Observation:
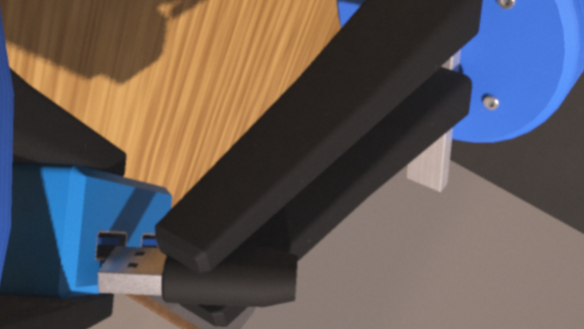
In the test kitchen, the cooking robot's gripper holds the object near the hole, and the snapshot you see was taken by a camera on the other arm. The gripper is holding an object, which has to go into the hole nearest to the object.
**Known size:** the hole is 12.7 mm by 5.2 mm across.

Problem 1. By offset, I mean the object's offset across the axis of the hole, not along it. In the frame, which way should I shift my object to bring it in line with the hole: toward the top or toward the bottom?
top

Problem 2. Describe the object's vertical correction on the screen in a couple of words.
Move it up

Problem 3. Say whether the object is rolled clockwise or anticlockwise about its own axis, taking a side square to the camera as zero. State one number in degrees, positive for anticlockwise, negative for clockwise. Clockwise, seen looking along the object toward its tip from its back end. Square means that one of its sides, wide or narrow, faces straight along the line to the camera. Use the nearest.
27

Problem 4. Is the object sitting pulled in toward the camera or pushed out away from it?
Pulled in toward the camera, 4 mm.

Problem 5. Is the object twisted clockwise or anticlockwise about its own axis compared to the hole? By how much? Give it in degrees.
24° anticlockwise

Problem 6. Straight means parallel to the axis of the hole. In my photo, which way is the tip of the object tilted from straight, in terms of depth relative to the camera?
Toward the camera

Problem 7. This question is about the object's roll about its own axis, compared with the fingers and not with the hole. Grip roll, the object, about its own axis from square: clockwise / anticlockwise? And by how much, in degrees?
26° clockwise
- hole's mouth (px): (111, 245)
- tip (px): (106, 268)
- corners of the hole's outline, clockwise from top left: (98, 232), (126, 233), (124, 258), (95, 259)
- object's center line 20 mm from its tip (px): (210, 273)
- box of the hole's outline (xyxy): [95, 232, 126, 259]
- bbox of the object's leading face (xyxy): [96, 245, 115, 293]
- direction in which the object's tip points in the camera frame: [-0.99, -0.07, -0.09]
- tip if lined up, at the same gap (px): (117, 246)
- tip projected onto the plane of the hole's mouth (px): (101, 267)
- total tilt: 10°
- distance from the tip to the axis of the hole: 6 mm
